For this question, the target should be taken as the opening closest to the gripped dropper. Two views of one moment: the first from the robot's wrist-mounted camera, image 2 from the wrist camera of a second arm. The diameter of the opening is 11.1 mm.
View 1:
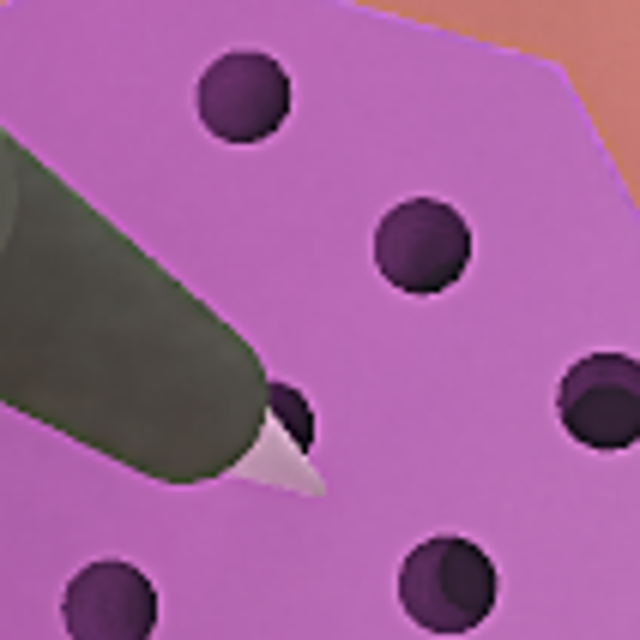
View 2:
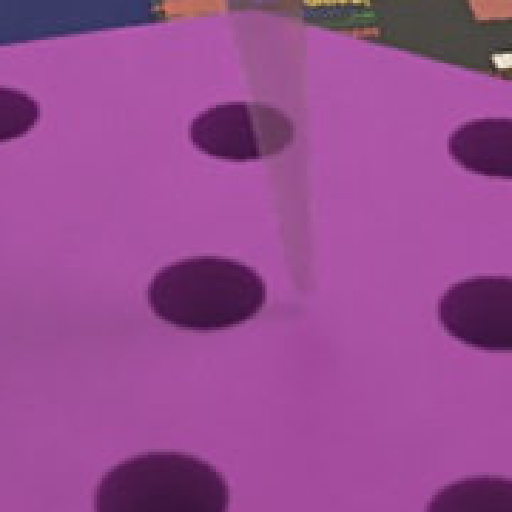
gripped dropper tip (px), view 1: (317, 488)
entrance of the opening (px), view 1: (265, 427)
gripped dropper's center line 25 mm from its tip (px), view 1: (264, 453)
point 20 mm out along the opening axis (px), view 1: (232, 418)
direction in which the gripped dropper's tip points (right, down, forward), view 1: [0.18, 0.20, 0.96]
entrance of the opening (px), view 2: (206, 292)
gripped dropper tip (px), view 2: (304, 288)
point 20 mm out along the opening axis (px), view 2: (199, 108)
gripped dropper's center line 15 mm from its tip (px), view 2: (284, 145)
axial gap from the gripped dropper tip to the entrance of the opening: 2.2 mm
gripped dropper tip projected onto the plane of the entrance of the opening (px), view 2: (304, 307)
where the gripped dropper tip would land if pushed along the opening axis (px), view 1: (320, 489)
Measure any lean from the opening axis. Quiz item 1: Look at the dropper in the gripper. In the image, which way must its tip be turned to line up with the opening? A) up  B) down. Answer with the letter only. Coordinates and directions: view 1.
A
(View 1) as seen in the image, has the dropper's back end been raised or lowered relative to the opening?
it's been raised.
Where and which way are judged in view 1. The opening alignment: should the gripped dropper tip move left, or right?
left
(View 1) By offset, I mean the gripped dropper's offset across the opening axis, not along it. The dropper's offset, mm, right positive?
6.2 mm
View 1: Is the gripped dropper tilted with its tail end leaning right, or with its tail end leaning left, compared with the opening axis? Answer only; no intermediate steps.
left
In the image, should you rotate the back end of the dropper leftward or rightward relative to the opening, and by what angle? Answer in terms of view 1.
Rightward, 4°
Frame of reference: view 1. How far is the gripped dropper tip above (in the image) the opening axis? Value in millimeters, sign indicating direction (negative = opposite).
-6.9
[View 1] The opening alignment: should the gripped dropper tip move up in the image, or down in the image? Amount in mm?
6.9 mm up
